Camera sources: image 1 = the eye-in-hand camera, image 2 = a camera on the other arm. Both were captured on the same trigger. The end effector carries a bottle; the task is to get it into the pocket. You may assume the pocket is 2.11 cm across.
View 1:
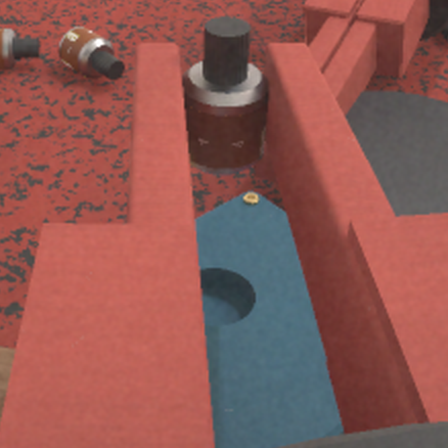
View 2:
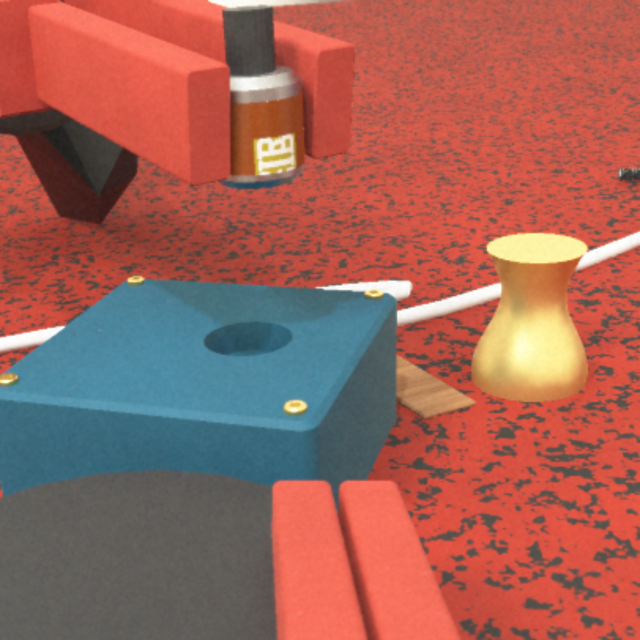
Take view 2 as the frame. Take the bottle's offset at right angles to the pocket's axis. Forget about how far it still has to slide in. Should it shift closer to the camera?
No
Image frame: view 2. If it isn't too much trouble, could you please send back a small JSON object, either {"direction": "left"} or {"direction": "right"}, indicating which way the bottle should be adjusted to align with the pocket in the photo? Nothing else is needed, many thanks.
{"direction": "left"}
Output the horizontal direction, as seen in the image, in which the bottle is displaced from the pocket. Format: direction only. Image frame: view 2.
right
